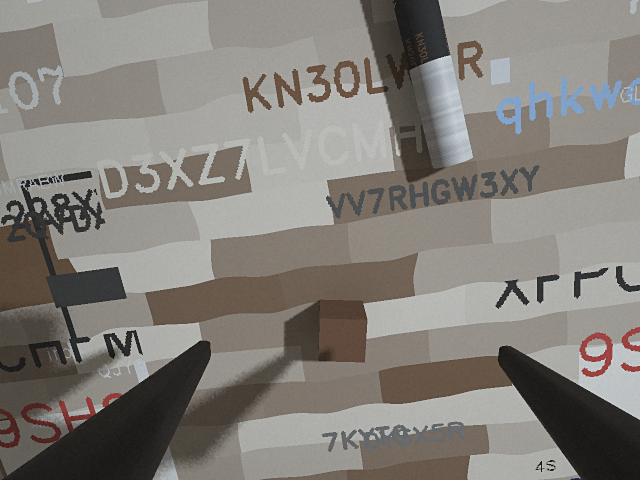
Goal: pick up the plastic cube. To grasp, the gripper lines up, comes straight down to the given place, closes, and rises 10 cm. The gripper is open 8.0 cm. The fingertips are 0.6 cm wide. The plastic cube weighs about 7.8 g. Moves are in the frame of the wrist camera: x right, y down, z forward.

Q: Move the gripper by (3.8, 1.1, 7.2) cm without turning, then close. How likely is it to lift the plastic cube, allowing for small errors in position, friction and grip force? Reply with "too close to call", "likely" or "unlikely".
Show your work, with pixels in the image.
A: Open fingertips: (337, 328) and (509, 331)
Their height above the table: 0.9 cm
Way in: a finger hits the plastic cube at (336, 334).
Answer: unlikely

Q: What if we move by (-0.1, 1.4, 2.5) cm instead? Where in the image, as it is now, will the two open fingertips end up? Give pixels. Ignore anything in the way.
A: (228, 369) and (461, 374)
